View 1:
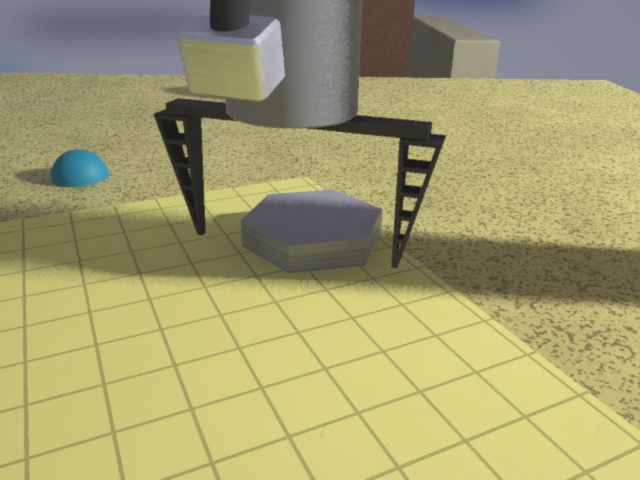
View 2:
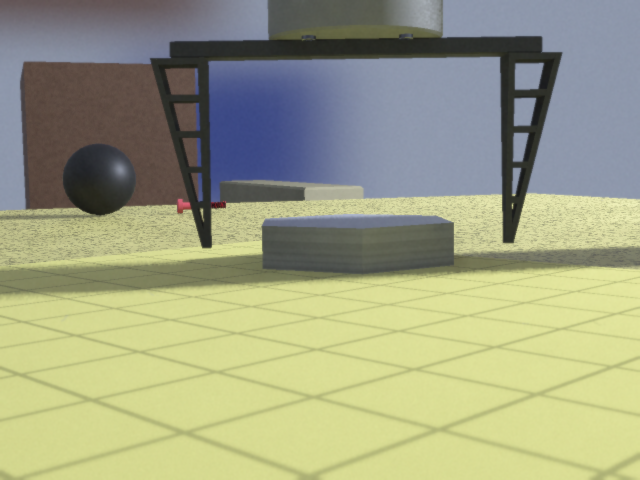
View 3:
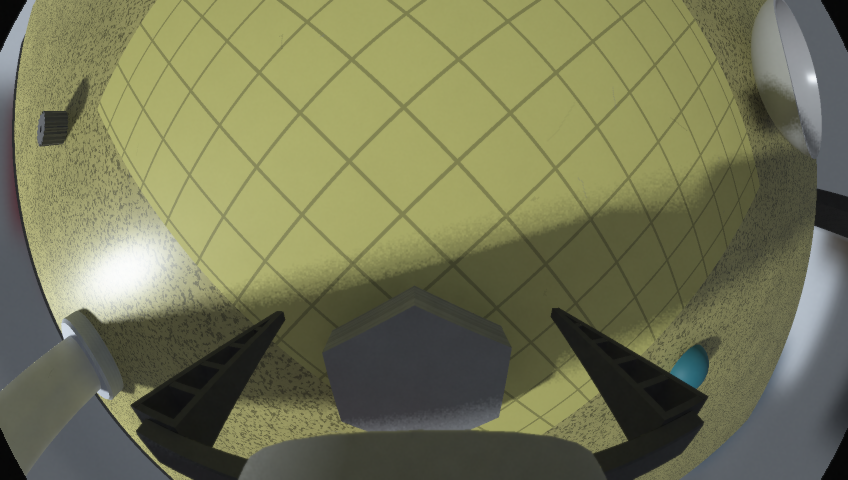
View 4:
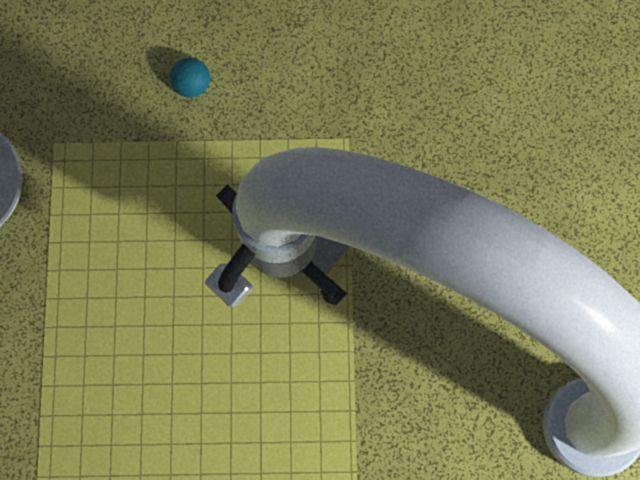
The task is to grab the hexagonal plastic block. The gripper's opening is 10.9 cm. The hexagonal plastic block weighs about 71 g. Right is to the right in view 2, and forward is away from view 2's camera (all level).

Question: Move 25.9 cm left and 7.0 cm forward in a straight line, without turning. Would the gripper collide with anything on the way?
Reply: Yes
